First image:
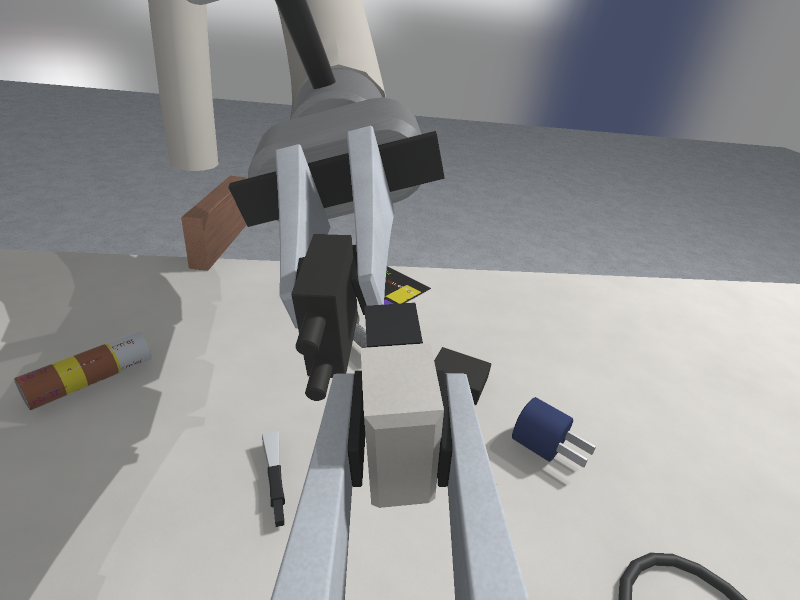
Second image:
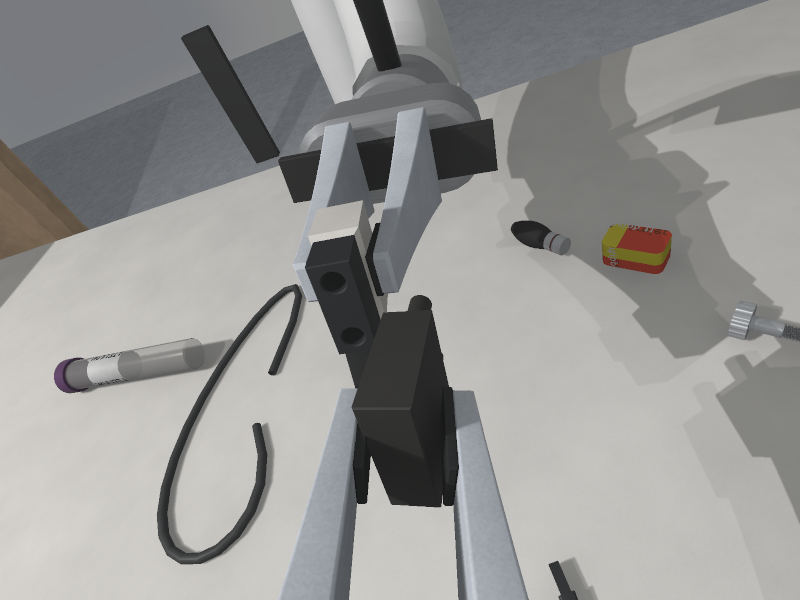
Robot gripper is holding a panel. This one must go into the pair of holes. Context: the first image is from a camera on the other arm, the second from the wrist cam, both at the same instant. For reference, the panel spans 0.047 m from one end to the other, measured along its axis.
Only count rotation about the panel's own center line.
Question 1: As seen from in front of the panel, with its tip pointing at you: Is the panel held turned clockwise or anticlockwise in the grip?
Clockwise

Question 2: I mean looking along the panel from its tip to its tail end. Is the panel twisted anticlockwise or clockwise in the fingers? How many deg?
13° clockwise

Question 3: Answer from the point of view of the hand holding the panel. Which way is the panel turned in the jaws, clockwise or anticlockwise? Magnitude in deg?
13° anticlockwise
